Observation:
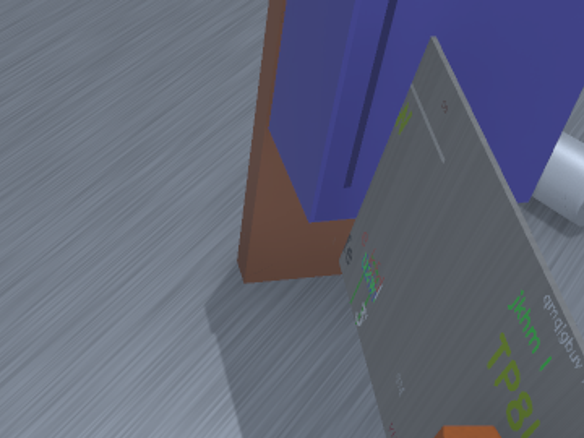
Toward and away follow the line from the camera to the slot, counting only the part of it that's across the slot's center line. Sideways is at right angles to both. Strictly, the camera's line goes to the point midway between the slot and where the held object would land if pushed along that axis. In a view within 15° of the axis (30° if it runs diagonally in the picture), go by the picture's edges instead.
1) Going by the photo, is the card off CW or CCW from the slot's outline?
It's off 4° CW.
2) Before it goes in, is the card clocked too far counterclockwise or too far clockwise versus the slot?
clockwise
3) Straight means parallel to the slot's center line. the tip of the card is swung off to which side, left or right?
right
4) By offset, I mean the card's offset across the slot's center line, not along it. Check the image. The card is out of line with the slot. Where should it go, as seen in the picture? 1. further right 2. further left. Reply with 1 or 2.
1
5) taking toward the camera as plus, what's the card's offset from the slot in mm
-17 mm
